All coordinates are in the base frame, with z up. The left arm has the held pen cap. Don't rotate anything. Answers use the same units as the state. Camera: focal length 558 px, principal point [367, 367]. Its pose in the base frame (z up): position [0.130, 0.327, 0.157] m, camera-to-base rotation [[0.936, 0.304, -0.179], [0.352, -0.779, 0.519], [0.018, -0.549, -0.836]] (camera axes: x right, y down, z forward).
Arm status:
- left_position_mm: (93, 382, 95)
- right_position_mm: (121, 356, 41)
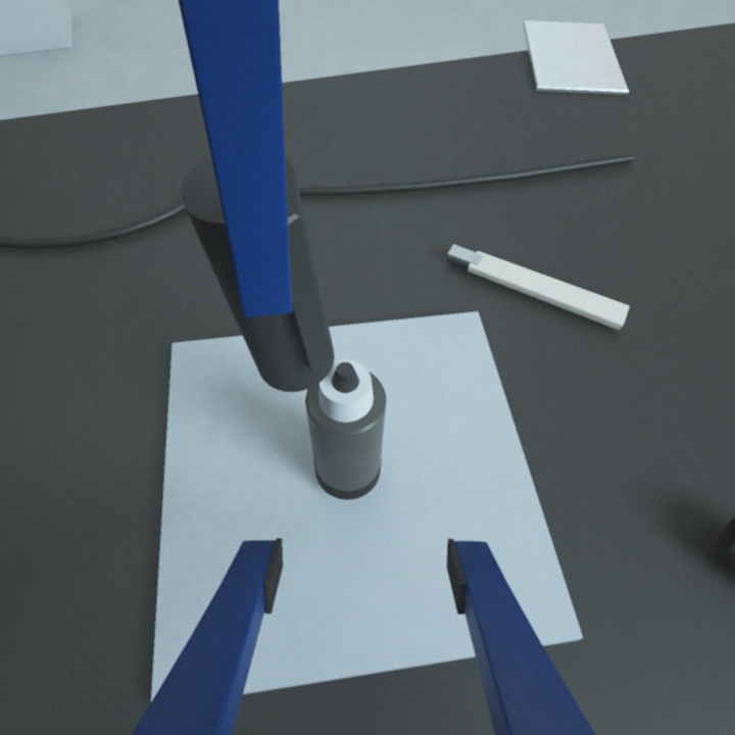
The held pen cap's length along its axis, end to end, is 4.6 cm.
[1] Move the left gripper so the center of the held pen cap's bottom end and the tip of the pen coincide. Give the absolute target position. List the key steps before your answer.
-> Now at (93, 382, 95)
Move by (9, 5, -6)
x: 93 + 9 = 102
y: 382 + 5 = 387
z: 95 - 6 = 89
Answer: (102, 387, 89)
